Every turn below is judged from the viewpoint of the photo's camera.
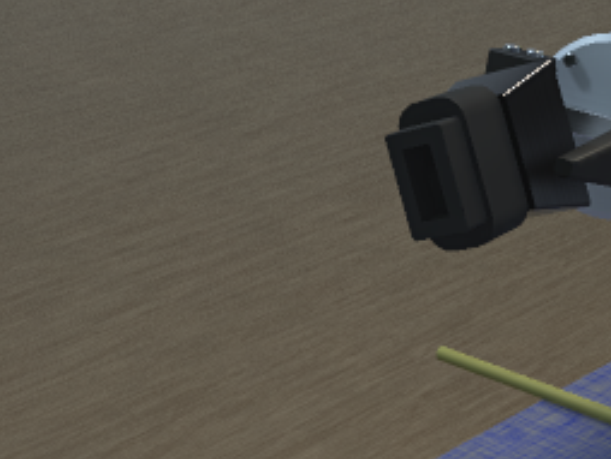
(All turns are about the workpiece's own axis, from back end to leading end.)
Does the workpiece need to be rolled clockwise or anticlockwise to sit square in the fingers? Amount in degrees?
Clockwise, 26°
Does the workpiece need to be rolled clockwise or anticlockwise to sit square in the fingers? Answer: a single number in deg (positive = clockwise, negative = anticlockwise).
26
